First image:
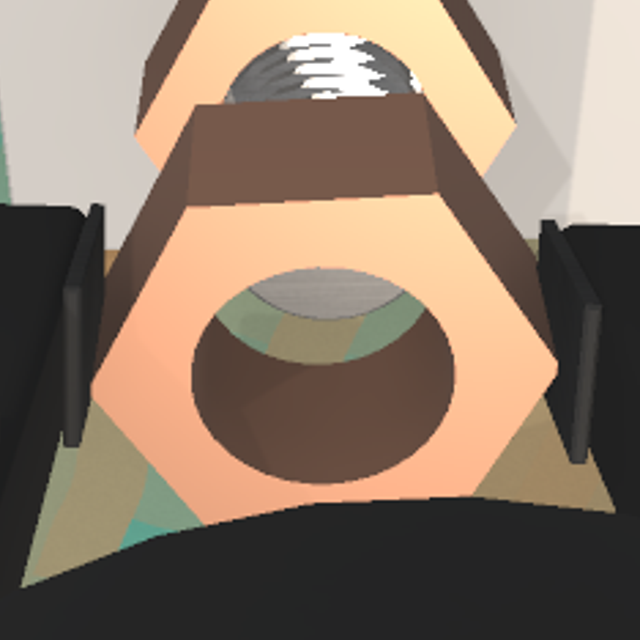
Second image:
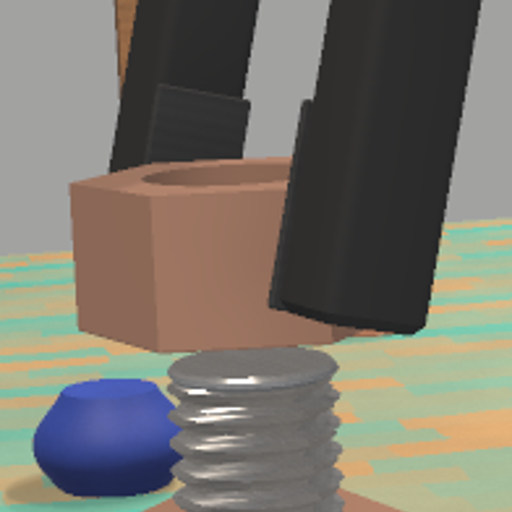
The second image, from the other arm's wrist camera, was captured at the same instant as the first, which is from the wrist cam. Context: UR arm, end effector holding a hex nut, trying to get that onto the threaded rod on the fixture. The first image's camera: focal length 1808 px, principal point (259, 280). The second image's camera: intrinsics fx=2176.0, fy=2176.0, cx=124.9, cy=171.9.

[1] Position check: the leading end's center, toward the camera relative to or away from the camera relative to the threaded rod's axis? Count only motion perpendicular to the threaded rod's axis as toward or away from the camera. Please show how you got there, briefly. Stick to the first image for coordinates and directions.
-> The first image: leading end at (318, 265), threaded rod at (329, 232)
The second image: leading end at (240, 322), threaded rod at (251, 361)
Let g be the gap along the axis, d the offset away from the first image's camera, and s the offset to the right in the first image
s ≈ -1.2 mm
In the first image it looks 3.3 mm out along the axis: 0.51 g + 0.86 d + 0.01 s = 3.3
In the second image it looks 5.3 mm out along the axis: 0.98 g - 0.1 d - 0.17 s = 5.3
Solving: g = 5.3 mm, d = 0.7 mm
Answer: Away
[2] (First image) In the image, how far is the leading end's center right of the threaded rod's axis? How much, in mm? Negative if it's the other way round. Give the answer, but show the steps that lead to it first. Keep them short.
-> Leading end at (318, 265), threaded rod at (329, 232)
Gap along the axis ≈ 5.3 mm
Pushed straight on, it lands at (317, 238)
Its miss has a component of 11.7 px left
Scale that way ≈ 9.48 px/mm
Offset = 11.7 / 9.48 = 1.2 mm
Answer: -1.2
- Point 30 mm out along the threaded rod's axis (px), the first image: (337, 400)
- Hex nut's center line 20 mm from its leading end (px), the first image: (322, 377)
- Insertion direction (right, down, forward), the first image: [0.01, -0.53, 0.85]
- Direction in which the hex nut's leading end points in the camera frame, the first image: [0.01, -0.53, 0.85]
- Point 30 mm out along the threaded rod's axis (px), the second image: (240, 142)
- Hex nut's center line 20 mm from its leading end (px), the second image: (232, 177)
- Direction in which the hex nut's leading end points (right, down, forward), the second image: [0.06, 0.99, 0.11]
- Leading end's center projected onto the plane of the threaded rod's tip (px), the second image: (242, 360)
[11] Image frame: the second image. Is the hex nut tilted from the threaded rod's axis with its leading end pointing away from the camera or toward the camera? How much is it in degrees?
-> 0 degrees
